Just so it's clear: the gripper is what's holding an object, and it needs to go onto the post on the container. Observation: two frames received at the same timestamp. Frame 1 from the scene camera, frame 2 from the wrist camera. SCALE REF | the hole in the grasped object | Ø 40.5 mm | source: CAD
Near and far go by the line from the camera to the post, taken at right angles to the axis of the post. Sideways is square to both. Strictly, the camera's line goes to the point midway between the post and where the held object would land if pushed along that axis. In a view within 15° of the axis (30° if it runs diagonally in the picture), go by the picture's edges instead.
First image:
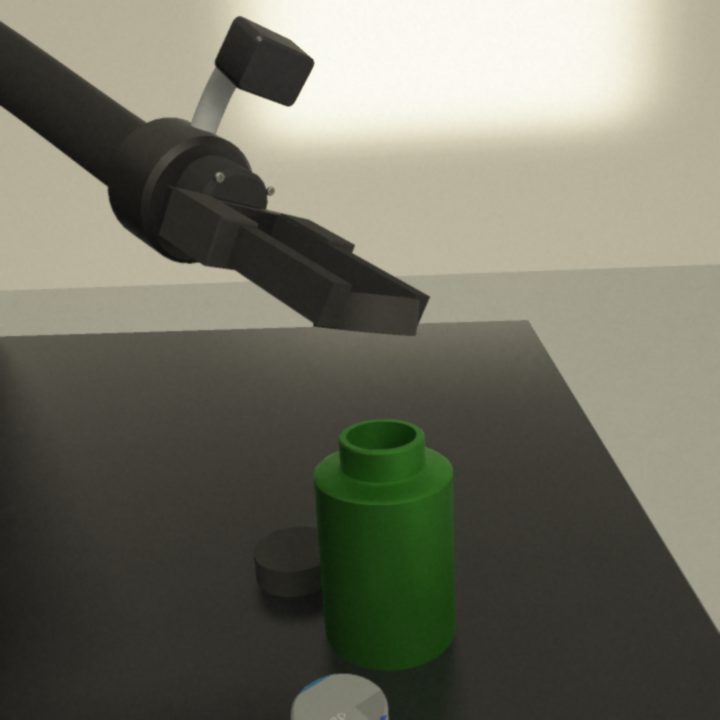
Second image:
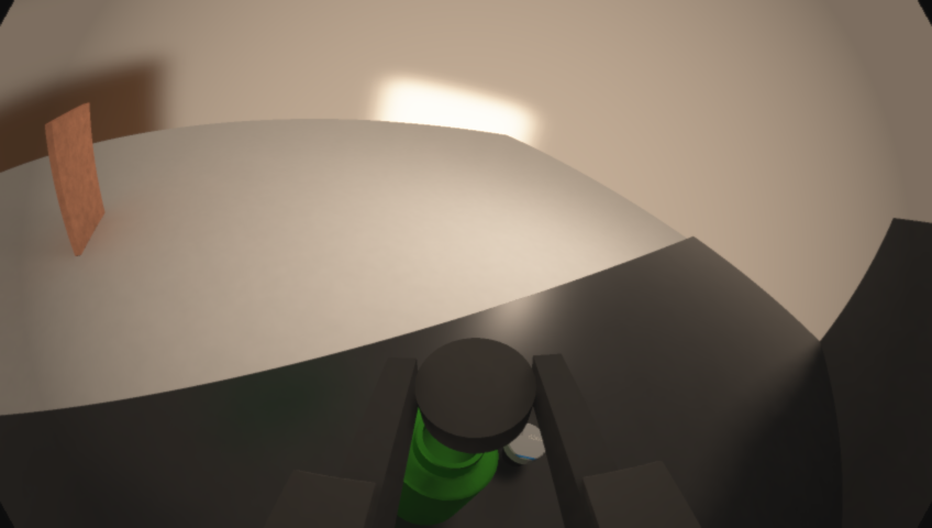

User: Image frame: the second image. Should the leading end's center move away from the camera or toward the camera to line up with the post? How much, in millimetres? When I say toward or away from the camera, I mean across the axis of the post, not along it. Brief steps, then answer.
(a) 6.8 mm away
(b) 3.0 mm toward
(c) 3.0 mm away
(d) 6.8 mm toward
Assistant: The second image: leading end at [475, 403], post at [452, 436]
The first image: leading end at [364, 331], post at [381, 434]
Let g be the gap along the axis, d the offset away from the second image's camera, and s the offset to the right in the second image
s ≈ 2.3 mm
In the second image it looks 16.4 mm out along the axis: 0.48 g + 0.88 d - 0.01 s = 16.4
In the first image it looks 45.0 mm out along the axis: 0.92 g - 0.35 d - 0.18 s = 45.0
Solving: g = 46.8 mm, d = -6.8 mm
So: a

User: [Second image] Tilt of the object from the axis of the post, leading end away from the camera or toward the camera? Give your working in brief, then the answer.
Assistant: Leading end at [475, 403]
10 mm back along its center line: [475, 390]
If it were straight, that would be at [482, 390]
The difference has a component of 3.0 px toward the camera
At about 2.03 px/mm, that's 3.0 / 2.03 = 1.5 mm
Its back end leans asin(1.5 / 10) = 9° that way, so its leading end points away from the camera
So: away

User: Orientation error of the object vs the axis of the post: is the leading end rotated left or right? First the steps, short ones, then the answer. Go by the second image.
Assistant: Leading end at [475, 403]
10 mm back along its center line: [475, 390]
If it were straight, that would be at [482, 390]
The difference has a component of 6.1 px left
At about 2.61 px/mm, that's 6.1 / 2.61 = 2.3 mm
Its back end leans asin(2.3 / 10) = 13° that way, so its leading end points right
So: right
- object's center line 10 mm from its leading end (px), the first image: [366, 308]
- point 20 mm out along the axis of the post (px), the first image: [379, 392]
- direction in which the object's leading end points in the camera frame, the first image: [-0.09, 0.99, 0.06]
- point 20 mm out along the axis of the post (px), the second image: [461, 419]
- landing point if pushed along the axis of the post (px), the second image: [450, 448]
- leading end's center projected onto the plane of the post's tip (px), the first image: [369, 430]
